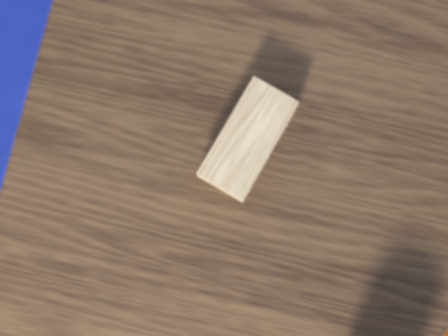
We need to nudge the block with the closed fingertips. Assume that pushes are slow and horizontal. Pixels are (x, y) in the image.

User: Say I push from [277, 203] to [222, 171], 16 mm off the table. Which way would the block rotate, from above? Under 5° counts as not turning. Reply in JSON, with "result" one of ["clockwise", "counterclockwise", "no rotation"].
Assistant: {"result": "clockwise"}
